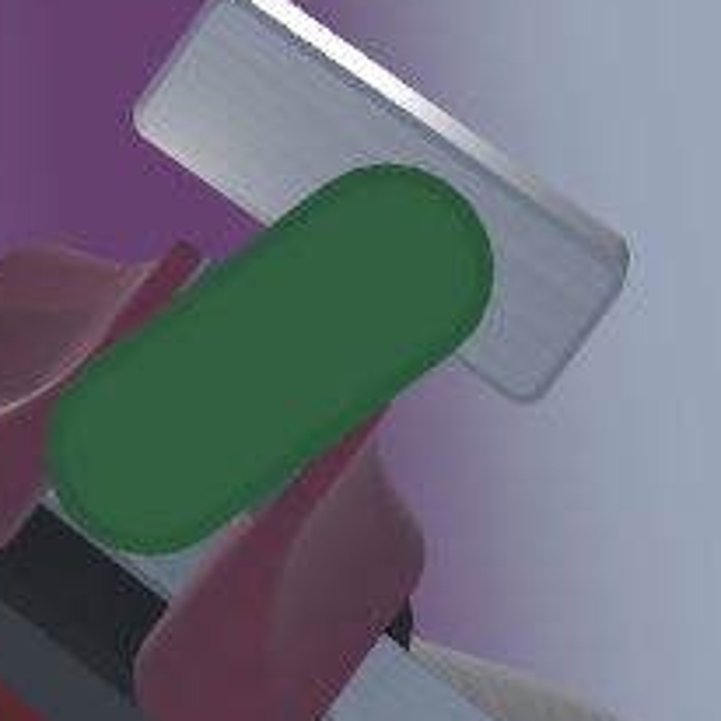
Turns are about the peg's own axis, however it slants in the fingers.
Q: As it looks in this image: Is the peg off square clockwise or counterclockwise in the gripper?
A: clockwise

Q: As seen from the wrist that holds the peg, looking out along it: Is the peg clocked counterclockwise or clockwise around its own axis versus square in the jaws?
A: counterclockwise

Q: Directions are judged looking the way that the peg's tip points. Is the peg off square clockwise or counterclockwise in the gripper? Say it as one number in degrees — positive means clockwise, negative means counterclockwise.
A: -16
